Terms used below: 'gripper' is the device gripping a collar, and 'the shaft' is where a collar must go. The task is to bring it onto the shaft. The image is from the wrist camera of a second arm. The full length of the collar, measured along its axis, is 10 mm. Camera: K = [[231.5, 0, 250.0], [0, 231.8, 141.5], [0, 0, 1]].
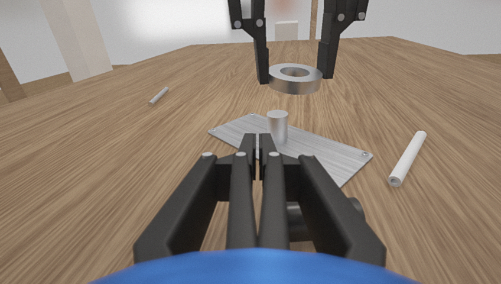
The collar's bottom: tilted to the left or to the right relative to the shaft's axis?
left
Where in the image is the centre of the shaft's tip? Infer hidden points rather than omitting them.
(277, 113)
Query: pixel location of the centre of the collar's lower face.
(293, 84)
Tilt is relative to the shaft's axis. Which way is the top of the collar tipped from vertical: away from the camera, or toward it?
toward
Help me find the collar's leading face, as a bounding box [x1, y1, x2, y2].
[266, 74, 319, 95]
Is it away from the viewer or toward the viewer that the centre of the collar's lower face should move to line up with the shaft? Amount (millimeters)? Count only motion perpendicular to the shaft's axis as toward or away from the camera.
Unclear from this view: somewhere between 8.0 mm toward and 2.0 mm away. A closer look or another angle would help.
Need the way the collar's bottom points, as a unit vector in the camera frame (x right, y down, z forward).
[-0.03, 0.81, 0.58]
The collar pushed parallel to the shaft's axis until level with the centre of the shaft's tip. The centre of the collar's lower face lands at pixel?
(292, 113)
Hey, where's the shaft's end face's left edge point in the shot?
(266, 113)
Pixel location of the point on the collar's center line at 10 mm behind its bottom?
(294, 72)
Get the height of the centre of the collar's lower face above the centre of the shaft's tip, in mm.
26.6
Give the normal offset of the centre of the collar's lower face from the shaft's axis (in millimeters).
13.1
